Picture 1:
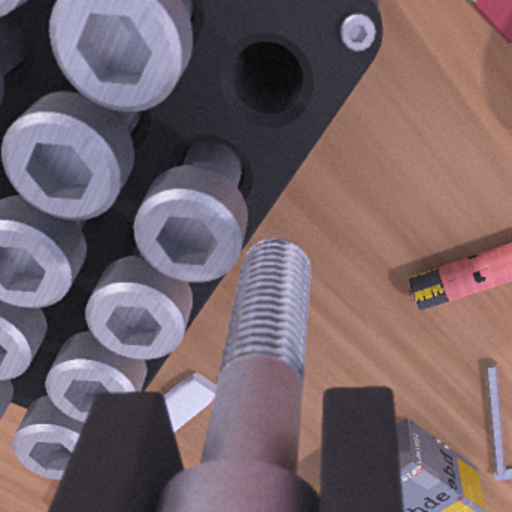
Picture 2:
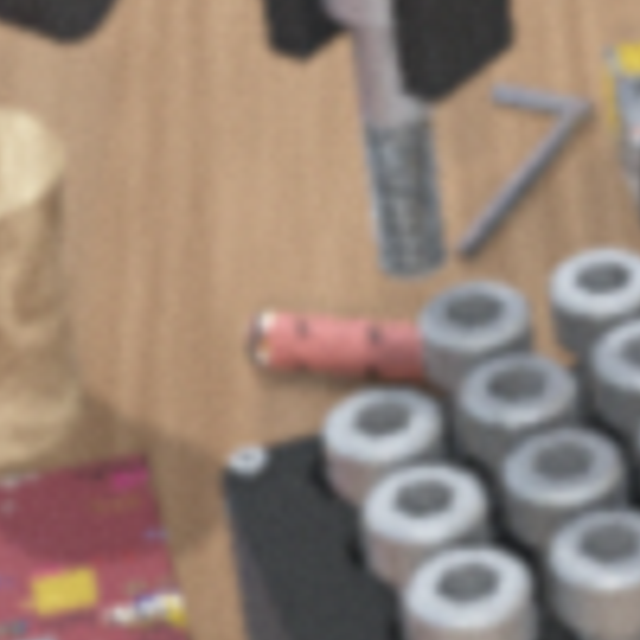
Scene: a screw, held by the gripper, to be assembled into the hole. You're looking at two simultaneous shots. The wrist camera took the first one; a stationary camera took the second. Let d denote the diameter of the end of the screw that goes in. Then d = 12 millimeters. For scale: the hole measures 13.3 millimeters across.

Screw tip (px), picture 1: (277, 266)
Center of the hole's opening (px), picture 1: (266, 82)
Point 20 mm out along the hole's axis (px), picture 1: (256, 122)
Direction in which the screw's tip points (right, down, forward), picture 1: [0.00, -0.63, 0.78]
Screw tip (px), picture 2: (413, 261)
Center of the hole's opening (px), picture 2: (359, 469)
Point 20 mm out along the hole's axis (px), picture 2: (346, 373)
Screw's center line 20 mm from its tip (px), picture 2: (401, 161)
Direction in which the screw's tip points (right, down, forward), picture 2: [0.01, 0.82, 0.58]
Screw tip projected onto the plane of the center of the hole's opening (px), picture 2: (429, 396)
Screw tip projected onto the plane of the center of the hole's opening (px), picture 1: (287, 191)
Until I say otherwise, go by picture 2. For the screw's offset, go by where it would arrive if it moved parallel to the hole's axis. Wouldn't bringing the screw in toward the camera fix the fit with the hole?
Yes
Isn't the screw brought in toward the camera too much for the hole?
No
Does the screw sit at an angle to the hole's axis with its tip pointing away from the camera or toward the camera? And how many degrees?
0°
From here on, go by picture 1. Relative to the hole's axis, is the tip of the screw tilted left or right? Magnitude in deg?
0°
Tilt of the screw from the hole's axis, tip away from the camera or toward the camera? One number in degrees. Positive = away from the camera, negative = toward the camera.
0
